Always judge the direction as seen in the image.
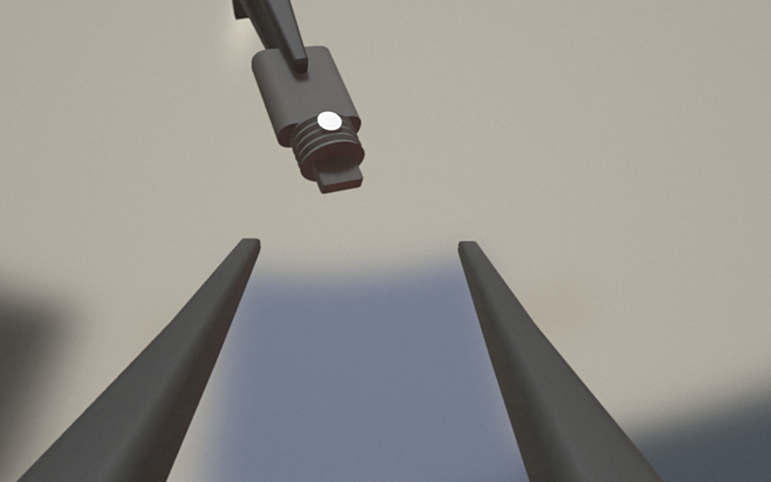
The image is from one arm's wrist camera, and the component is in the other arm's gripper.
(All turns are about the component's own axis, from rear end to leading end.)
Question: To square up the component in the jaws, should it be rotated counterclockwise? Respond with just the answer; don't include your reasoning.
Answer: yes
